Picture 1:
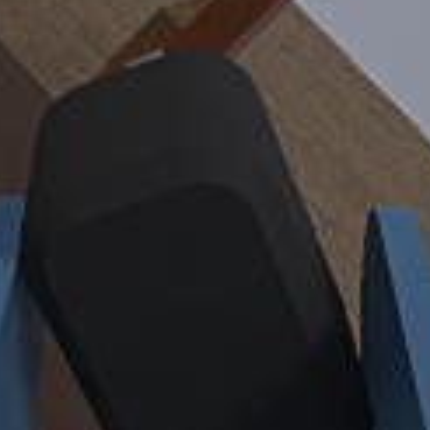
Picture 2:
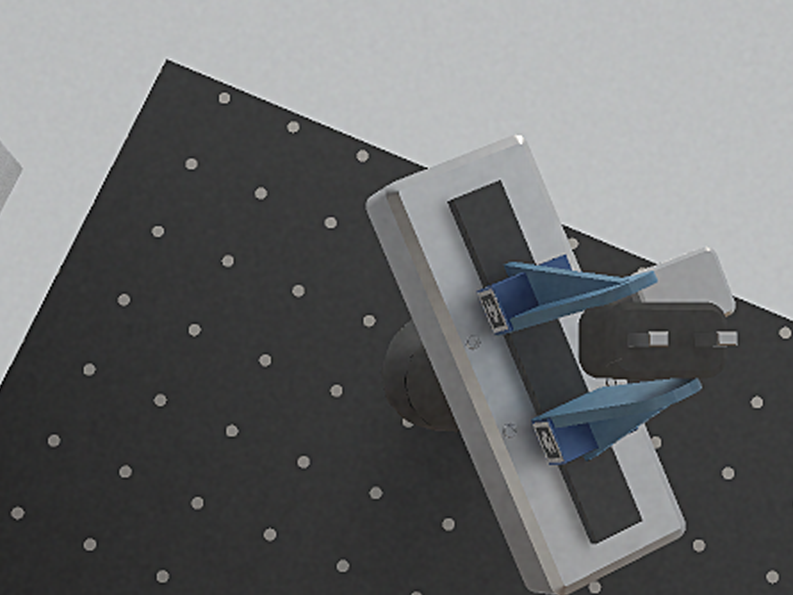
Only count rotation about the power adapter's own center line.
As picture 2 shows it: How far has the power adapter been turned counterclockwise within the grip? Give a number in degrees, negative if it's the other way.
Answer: -22
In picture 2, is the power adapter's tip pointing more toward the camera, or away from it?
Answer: toward
